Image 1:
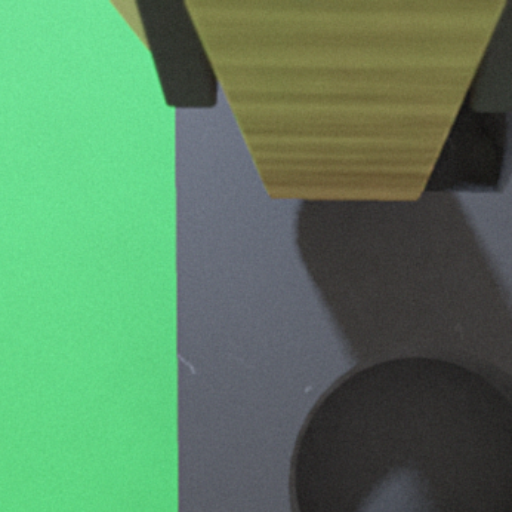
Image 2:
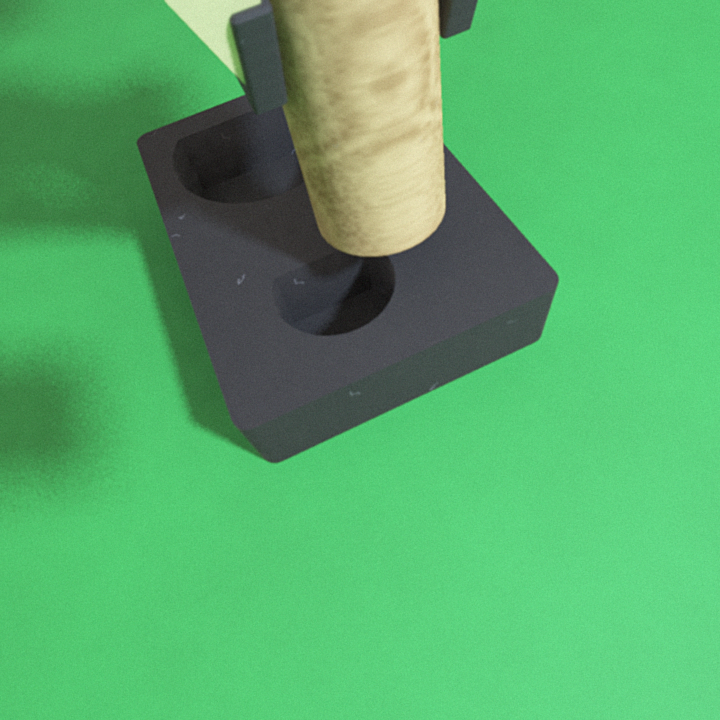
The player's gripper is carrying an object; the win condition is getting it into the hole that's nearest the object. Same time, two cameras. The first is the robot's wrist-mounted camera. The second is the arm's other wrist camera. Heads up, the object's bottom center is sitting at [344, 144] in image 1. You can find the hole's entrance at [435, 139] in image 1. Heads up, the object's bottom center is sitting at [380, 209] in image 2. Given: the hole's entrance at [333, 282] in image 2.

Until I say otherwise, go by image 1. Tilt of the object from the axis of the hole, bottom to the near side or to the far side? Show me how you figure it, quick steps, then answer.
If it were straight, the object would be seen about 20° from end-on
It's seen about 15° from end-on
Its upper end leans 20 - 15 = 5° to the near side, so its bottom points to the far side
Final answer: far side

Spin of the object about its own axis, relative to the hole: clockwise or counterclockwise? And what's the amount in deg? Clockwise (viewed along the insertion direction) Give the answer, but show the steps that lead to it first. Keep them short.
Across its bottom, its midline runs from [254, 143] to [433, 145]
Matched to the hole, that would run from [254, 142] to [433, 147]
So it's rolled about 1° counterclockwise
Final answer: counterclockwise, 1°

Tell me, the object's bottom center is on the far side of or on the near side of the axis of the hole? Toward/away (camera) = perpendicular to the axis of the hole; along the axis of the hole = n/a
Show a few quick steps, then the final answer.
Image 1: bottom at [344, 144], hole at [435, 139]
Image 2: bottom at [380, 209], hole at [333, 282]
Let g be the gap along the axis, d the offset away from image 1's camera, and s the offset to the right in image 1
s ≈ -13.0 mm
In image 1 it looks -4.2 mm out along the axis: 0.36 g + 0.92 d + 0.13 s = -4.2
In image 2 it looks 11.2 mm out along the axis: 0.64 g - 0.77 d - 0.03 s = 11.2
Solving: g = 9.3 mm, d = -6.3 mm
Final answer: near side

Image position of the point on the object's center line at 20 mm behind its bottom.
[344, 93]

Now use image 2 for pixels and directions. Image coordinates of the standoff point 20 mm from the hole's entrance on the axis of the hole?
[312, 210]

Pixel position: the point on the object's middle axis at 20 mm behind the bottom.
[364, 113]

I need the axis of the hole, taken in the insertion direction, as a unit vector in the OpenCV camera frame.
[0.13, 0.49, 0.86]

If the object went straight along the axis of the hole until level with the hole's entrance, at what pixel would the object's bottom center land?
[384, 242]

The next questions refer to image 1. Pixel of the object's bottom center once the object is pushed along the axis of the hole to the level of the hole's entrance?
[344, 168]
